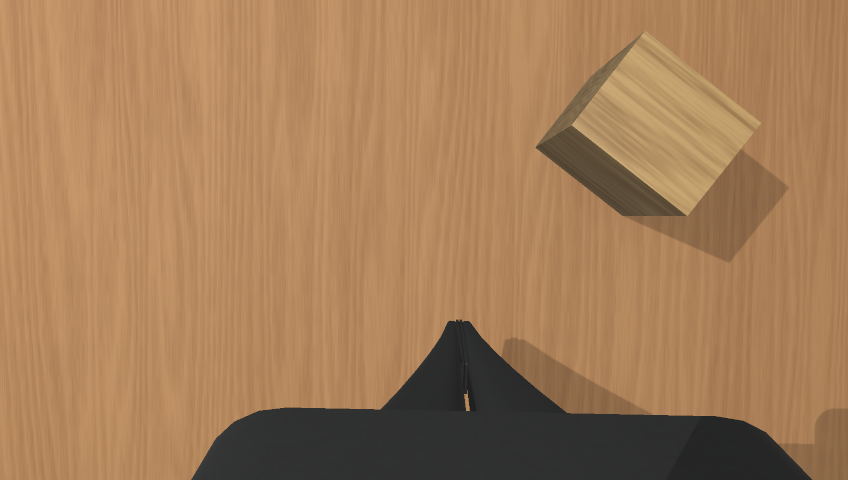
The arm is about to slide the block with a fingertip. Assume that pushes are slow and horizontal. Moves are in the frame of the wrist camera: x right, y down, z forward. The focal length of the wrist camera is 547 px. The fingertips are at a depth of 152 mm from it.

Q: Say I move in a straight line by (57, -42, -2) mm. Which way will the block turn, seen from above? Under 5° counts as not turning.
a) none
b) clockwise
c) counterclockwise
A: c
